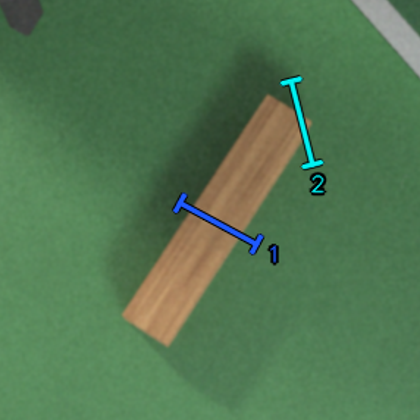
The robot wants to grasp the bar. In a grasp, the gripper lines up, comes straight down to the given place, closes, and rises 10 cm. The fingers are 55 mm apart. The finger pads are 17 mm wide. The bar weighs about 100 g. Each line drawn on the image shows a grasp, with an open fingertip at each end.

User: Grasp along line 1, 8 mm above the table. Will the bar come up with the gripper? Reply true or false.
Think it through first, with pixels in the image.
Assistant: Open fingertips: [180, 203] and [256, 244]
Way in: clear.
The fingers overlap it by 24 mm from their tips.
Width at the pads: 32 mm
Once gripped, the pads press on it head-on.
Weight: about 100 g
Center of mass: [217, 221], 0 mm horizontally from the middle of where it's gripped
The pads can hold that.
Answer: true
